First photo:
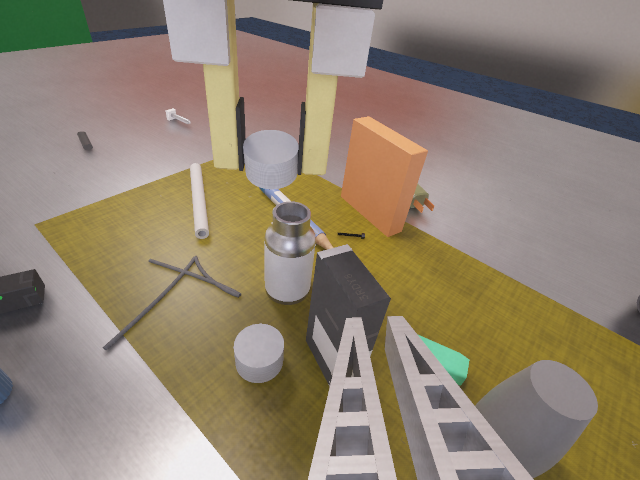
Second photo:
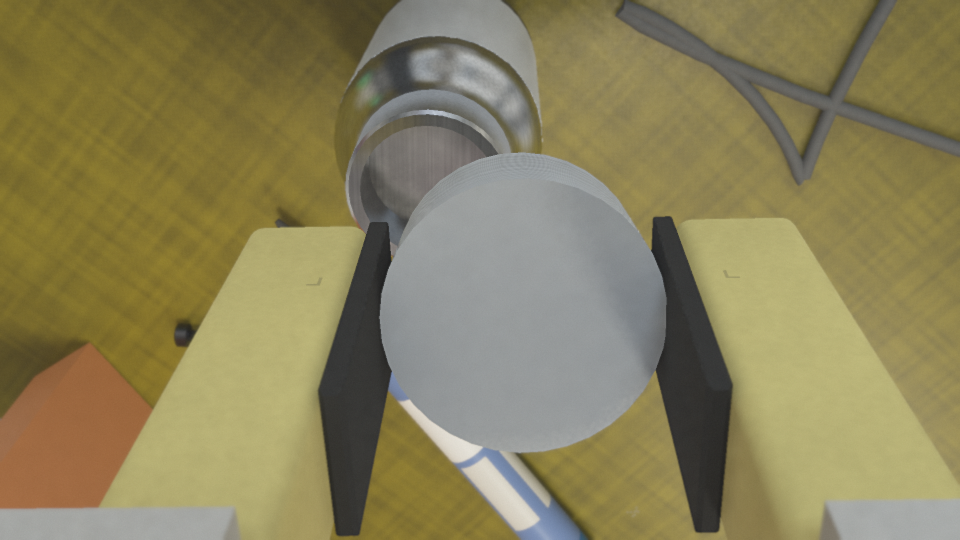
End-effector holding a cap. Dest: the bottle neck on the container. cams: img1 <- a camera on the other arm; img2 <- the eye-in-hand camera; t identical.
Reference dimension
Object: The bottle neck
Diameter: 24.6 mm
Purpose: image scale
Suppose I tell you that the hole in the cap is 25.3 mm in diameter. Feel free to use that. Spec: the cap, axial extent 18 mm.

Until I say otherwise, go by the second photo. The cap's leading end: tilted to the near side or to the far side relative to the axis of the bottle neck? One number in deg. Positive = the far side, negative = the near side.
11
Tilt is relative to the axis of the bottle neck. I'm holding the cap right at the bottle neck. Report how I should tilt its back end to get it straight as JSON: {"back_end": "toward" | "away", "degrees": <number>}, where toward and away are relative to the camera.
{"back_end": "away", "degrees": 11}
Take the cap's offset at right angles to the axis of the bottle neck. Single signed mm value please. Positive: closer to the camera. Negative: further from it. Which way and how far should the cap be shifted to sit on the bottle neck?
-2
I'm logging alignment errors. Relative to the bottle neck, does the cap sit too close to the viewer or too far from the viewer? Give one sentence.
It sits too close to the viewer.
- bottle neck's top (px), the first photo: x=291, y=212
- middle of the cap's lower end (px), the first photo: x=271, y=171
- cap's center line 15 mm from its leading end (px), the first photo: x=271, y=150
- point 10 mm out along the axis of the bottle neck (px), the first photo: x=292, y=198
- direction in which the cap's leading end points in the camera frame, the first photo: [-0.07, 0.62, 0.78]
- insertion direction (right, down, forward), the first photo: [-0.09, 0.76, 0.65]
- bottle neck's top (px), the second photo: x=428, y=191
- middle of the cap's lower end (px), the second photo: x=519, y=274
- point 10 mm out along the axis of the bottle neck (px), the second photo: x=423, y=219
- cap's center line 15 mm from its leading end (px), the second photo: x=522, y=312
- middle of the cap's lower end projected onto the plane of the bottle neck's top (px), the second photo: x=517, y=188
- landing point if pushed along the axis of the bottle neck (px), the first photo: x=271, y=211
